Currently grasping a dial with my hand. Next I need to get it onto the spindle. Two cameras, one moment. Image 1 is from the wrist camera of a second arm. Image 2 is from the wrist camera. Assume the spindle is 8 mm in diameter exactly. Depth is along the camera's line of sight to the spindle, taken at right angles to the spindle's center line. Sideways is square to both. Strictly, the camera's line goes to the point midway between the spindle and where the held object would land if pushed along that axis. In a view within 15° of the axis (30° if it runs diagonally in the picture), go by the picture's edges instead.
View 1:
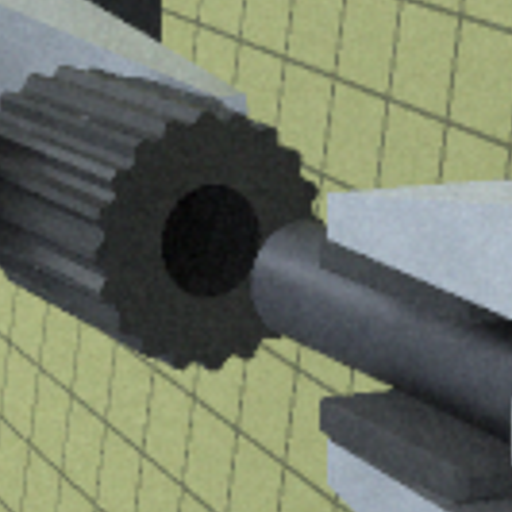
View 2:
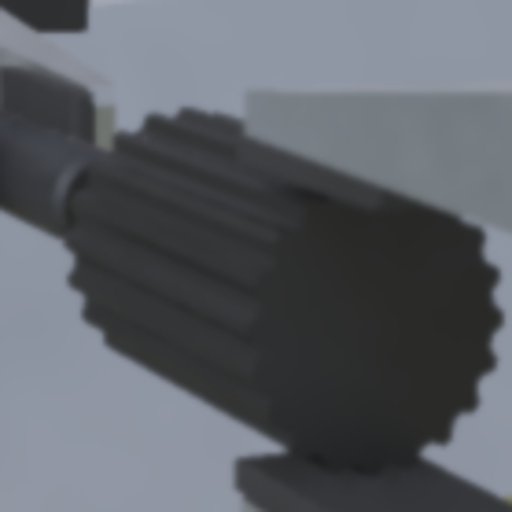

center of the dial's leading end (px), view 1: [211, 241]
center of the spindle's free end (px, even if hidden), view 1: [297, 277]
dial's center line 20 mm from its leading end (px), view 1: [87, 188]
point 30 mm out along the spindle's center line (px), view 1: [97, 192]
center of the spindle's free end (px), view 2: [102, 203]
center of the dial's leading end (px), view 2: [180, 237]
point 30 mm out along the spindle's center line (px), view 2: [327, 302]
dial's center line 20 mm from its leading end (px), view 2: [342, 308]
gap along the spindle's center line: 11.7 mm
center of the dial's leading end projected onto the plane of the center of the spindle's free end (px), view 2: [102, 203]
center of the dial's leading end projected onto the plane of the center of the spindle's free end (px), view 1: [297, 277]
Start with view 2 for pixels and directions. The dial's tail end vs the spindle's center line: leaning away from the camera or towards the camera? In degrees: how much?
0 degrees
